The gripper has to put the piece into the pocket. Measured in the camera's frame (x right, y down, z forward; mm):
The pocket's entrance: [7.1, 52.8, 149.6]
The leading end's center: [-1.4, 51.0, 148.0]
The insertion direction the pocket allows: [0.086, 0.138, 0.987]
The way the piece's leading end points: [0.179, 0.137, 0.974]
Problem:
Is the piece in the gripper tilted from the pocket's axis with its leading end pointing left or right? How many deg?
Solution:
5° right
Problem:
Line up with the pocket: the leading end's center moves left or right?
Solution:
Right
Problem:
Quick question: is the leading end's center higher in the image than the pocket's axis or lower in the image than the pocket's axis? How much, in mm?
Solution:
1 mm higher
